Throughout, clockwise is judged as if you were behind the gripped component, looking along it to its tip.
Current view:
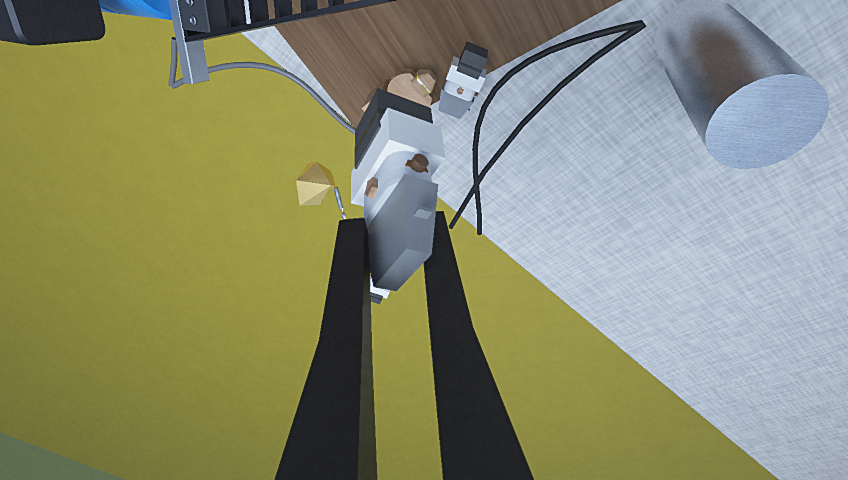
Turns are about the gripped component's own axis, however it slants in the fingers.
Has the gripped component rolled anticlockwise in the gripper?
no
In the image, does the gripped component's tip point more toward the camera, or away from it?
away
